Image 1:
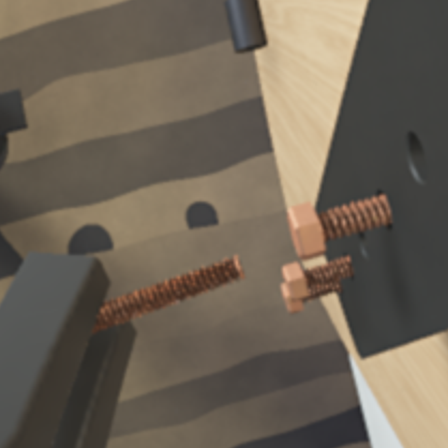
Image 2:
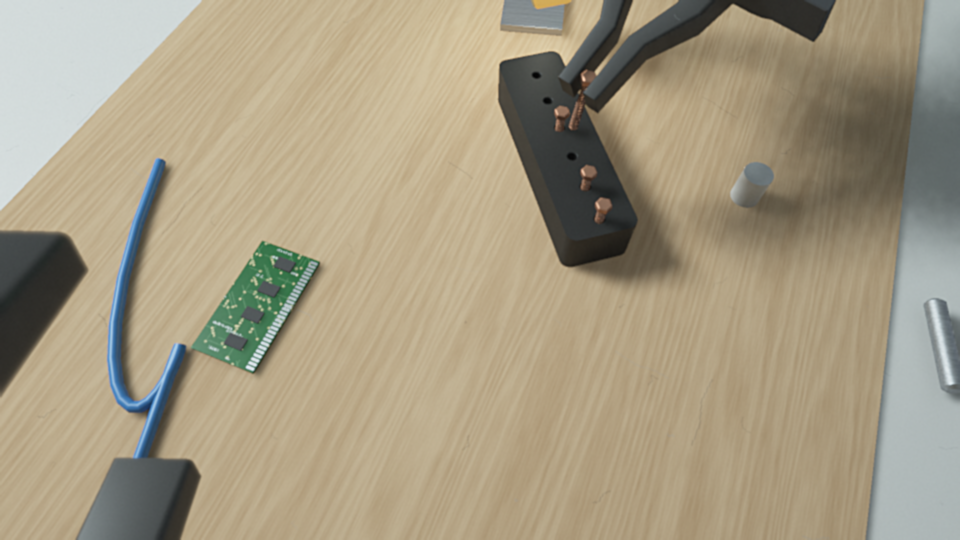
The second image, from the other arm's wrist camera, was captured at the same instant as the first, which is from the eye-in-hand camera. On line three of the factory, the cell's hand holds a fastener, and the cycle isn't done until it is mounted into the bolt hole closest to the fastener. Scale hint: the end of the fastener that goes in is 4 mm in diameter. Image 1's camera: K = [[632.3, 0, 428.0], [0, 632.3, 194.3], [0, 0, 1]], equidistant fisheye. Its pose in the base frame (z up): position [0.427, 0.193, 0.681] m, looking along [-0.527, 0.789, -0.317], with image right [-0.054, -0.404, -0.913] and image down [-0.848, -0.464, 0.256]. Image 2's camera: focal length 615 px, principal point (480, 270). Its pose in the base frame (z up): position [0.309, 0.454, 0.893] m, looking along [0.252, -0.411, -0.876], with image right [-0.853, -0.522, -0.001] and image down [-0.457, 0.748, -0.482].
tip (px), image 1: (240, 267)
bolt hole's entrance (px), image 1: (363, 243)
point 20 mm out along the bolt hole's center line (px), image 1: (237, 279)
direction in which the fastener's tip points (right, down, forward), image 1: [0.91, -0.32, 0.25]
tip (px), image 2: (573, 126)
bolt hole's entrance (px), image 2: (572, 156)
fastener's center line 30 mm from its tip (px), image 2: (588, 80)
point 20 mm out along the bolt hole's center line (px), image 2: (578, 127)
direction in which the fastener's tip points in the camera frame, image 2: [-0.07, 0.42, 0.90]
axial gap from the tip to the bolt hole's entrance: 19.0 mm
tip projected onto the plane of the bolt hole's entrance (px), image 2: (568, 153)
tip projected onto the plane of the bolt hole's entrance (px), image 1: (362, 232)
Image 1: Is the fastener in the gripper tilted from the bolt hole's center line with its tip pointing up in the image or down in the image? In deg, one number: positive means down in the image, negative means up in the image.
-3.7
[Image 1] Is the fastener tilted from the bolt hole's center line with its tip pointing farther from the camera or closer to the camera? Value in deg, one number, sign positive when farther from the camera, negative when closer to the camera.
-4.0
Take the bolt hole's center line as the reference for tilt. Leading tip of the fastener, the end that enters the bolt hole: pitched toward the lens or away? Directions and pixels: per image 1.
Toward the lens
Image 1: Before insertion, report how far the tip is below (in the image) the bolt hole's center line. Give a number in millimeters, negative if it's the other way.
-1.7
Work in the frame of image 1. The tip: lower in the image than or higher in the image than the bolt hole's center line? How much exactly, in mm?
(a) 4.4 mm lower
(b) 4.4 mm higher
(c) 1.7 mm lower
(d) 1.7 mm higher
d
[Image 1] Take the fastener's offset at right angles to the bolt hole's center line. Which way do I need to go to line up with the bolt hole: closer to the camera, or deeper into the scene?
Deeper into the scene.
